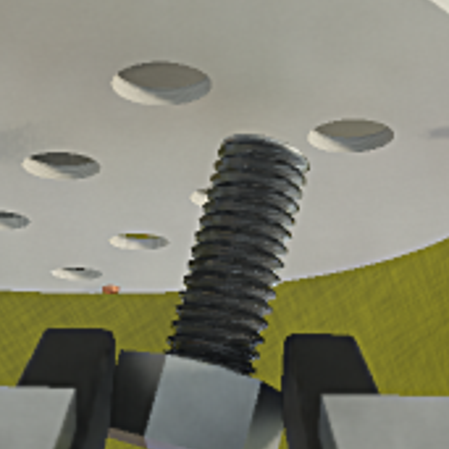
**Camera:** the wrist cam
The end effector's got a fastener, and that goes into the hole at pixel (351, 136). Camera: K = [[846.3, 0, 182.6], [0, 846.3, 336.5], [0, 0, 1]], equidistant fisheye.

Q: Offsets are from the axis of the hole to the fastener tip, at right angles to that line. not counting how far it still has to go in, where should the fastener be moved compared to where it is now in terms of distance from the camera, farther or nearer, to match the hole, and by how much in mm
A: farther, 12.4 mm
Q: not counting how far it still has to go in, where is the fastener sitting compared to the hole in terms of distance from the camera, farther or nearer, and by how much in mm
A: nearer, 12.4 mm
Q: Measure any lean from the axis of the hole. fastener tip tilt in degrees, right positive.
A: 15
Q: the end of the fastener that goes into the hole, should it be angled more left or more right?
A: left
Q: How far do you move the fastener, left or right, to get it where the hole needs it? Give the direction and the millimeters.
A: 11.6 mm right
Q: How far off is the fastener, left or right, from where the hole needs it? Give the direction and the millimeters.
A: 11.6 mm left
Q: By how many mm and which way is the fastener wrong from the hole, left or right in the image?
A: 11.6 mm left
